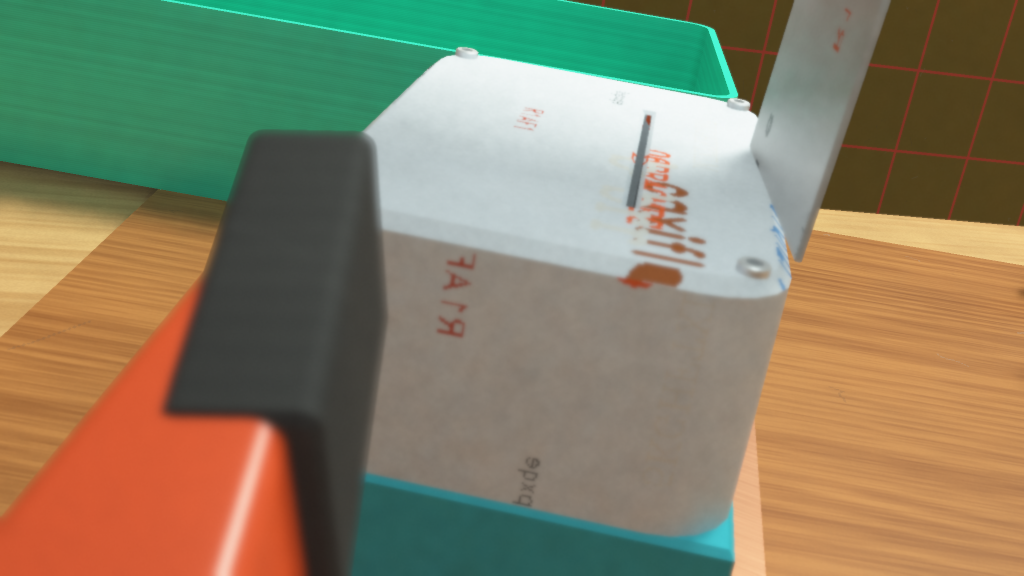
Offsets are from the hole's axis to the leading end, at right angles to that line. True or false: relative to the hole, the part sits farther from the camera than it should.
False
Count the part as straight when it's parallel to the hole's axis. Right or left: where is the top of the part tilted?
right
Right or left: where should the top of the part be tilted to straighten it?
left
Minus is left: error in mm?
20.1 mm
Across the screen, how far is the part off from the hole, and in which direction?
20.1 mm to the right
